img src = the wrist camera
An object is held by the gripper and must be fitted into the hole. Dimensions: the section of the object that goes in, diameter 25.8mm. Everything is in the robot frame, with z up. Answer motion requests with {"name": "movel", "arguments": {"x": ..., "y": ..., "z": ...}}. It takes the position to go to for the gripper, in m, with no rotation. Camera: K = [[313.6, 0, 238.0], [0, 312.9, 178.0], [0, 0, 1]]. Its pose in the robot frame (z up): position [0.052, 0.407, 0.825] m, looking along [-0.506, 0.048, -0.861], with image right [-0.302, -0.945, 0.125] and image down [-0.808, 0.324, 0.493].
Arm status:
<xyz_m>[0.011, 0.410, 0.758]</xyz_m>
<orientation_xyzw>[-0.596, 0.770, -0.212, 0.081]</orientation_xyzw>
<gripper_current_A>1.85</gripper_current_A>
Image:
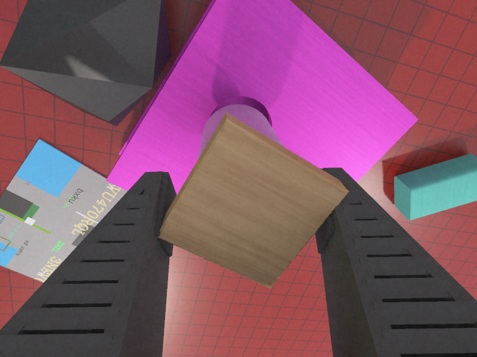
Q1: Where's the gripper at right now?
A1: [0.011, 0.410, 0.758]
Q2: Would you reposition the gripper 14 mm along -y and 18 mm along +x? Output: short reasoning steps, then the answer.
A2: Now at [0.011, 0.410, 0.758]
Move by [0.018, -0.014, 0.000]
x: 0.011 + 0.018 = 0.029
y: 0.410 - 0.014 = 0.396
z: 0.758 + 0.000 = 0.758
So: {"name": "movel", "arguments": {"x": 0.029, "y": 0.396, "z": 0.758}}
